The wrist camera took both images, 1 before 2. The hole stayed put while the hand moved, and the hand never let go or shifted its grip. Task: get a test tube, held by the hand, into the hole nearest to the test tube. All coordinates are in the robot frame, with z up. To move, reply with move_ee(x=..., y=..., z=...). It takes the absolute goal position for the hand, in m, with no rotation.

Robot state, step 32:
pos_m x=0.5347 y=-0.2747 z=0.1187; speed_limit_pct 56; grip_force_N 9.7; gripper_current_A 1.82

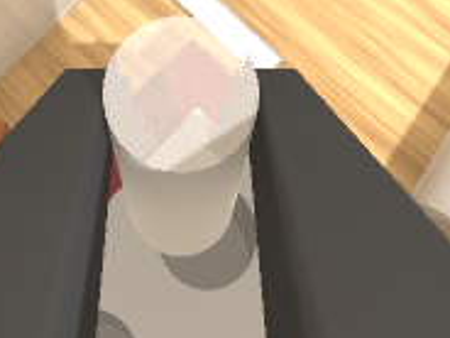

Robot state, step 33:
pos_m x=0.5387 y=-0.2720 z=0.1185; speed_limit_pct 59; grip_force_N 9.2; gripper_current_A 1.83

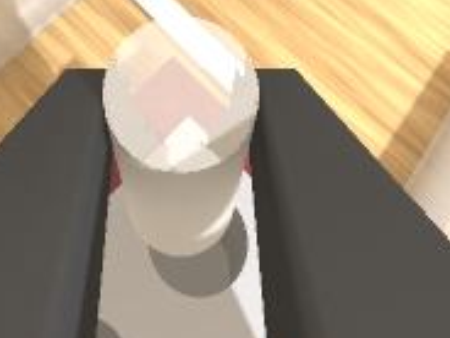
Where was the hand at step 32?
x=0.5347 y=-0.2747 z=0.1187

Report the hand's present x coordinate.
0.5387 m

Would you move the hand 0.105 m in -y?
move_ee(x=0.5387, y=-0.3770, z=0.1185)
